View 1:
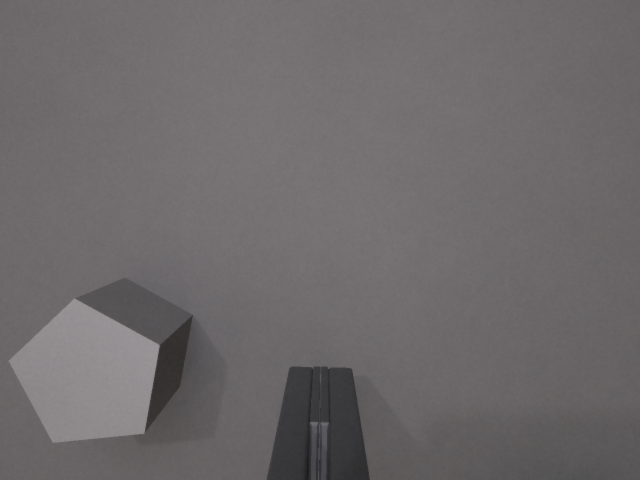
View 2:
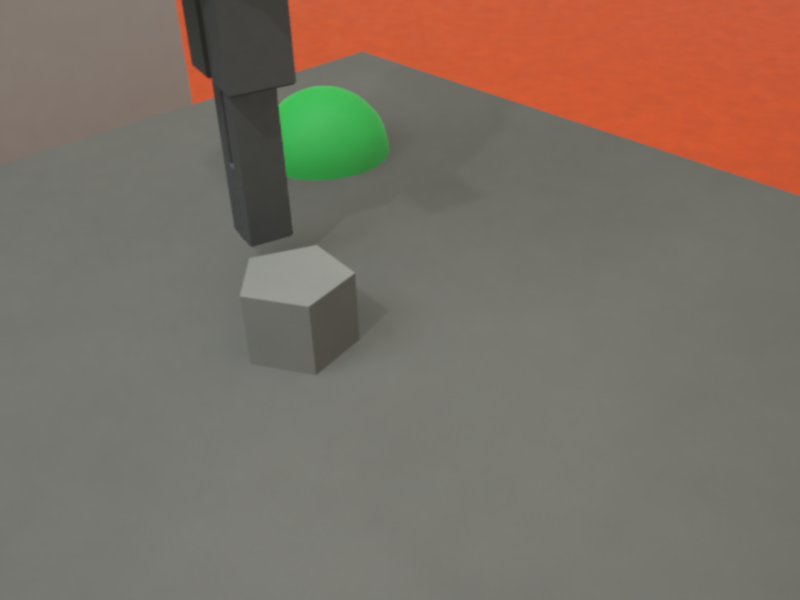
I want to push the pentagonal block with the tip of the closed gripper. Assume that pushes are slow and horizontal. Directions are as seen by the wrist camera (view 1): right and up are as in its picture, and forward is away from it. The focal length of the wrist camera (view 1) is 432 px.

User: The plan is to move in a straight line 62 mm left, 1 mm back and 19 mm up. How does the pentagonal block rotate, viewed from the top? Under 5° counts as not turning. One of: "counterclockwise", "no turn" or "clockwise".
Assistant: counterclockwise
